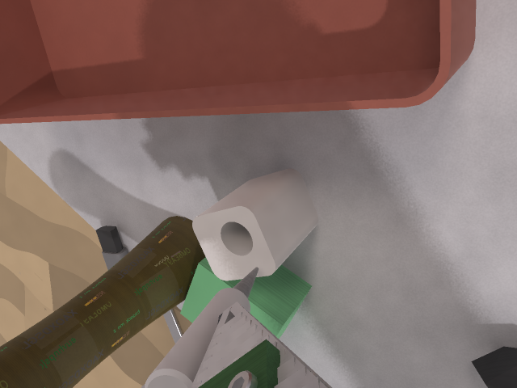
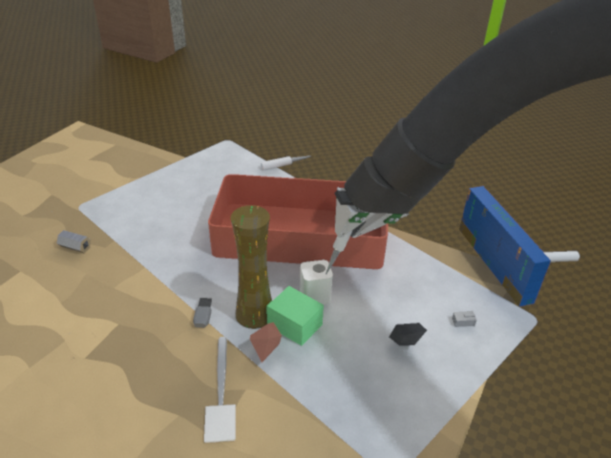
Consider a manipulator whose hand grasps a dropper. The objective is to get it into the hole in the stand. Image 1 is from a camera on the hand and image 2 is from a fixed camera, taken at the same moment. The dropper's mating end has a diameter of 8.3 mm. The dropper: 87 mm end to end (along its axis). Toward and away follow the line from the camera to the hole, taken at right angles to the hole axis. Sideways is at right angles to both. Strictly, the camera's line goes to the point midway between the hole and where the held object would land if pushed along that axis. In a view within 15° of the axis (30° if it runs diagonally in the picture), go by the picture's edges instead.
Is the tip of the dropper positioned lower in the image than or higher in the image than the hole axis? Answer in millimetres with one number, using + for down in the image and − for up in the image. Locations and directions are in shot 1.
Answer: 14.7

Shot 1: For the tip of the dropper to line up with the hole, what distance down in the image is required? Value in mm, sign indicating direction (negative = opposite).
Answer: -14.7

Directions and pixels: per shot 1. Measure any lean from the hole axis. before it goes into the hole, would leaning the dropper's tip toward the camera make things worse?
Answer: no

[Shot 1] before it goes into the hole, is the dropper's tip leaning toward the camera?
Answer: no
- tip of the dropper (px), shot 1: [256, 269]
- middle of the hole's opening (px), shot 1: [236, 238]
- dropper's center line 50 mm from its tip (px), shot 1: [220, 323]
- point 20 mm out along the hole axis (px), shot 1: [208, 263]
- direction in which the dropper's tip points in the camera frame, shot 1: [0.22, -0.16, 0.96]
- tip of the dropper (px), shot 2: [326, 274]
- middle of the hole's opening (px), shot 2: [319, 268]
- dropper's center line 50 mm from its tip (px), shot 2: [342, 239]
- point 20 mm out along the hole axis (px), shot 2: [319, 255]
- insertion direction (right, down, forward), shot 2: [-0.02, 0.78, 0.63]
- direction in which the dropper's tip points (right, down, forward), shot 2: [-0.36, 0.83, 0.42]
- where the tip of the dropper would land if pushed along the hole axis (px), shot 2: [326, 275]
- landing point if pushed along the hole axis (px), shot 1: [259, 266]

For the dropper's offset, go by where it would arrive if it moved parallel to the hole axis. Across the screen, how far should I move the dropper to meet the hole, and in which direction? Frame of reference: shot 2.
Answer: 8.9 mm to the left
